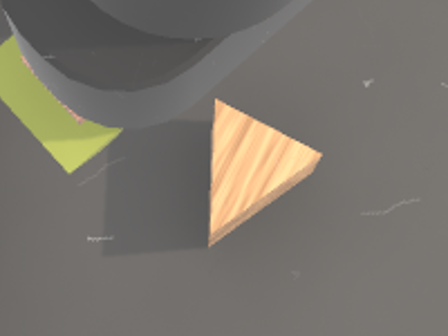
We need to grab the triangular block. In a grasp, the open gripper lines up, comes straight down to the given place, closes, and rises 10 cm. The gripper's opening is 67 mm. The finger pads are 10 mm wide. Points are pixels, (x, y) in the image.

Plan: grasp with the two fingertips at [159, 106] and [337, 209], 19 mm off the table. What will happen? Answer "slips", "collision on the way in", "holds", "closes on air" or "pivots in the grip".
holds
